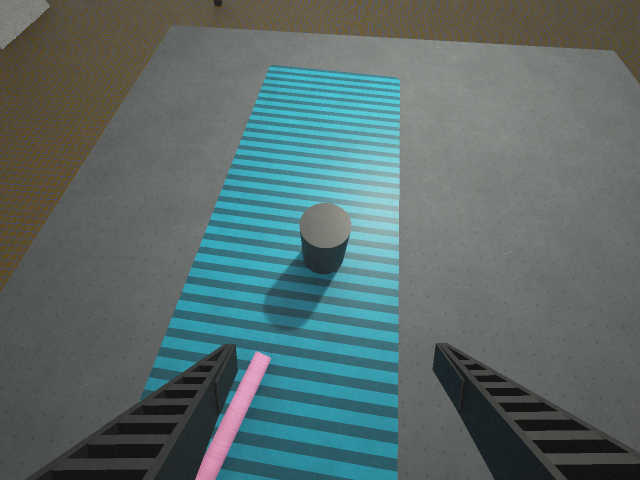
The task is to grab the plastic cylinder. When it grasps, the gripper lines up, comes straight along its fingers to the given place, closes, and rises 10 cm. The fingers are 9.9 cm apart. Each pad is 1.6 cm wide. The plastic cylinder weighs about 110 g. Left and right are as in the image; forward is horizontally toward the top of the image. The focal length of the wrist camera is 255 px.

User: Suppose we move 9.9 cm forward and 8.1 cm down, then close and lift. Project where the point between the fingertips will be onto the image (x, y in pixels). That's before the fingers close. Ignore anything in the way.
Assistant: (326, 246)

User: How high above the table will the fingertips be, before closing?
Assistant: 4.8 cm

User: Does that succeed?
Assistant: Yes

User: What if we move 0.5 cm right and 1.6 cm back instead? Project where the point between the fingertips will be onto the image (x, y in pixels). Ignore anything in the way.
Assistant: (348, 395)

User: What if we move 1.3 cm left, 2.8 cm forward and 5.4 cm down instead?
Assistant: (311, 317)

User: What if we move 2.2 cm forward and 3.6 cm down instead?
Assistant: (331, 322)

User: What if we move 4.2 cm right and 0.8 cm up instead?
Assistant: (425, 356)
